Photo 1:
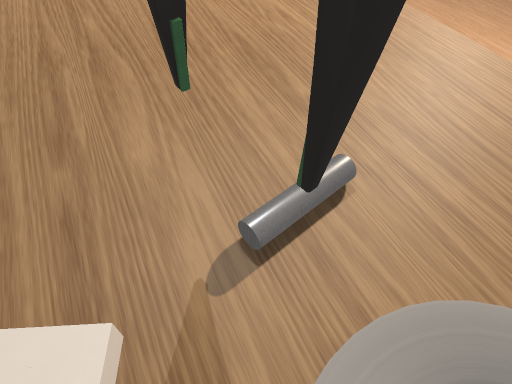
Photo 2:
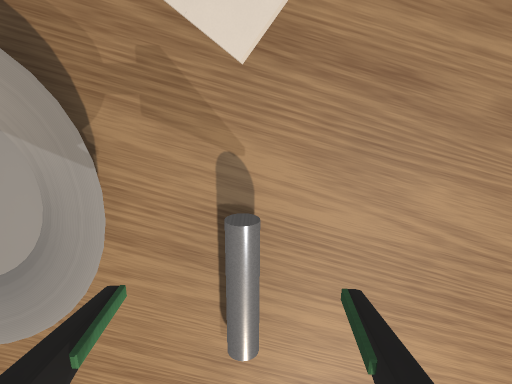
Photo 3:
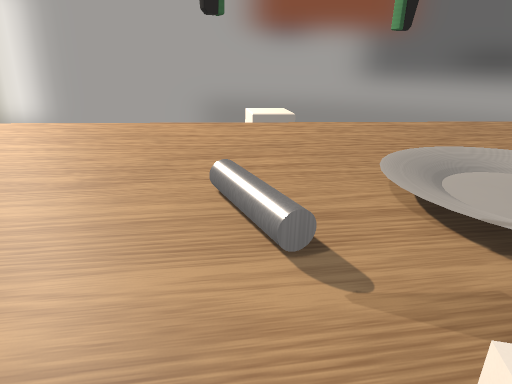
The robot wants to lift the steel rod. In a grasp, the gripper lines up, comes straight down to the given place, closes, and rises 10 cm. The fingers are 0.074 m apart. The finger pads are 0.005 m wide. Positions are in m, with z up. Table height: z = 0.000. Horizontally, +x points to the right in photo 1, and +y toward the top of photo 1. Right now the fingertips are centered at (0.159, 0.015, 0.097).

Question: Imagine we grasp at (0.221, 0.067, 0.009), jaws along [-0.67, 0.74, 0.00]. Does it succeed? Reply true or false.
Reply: true
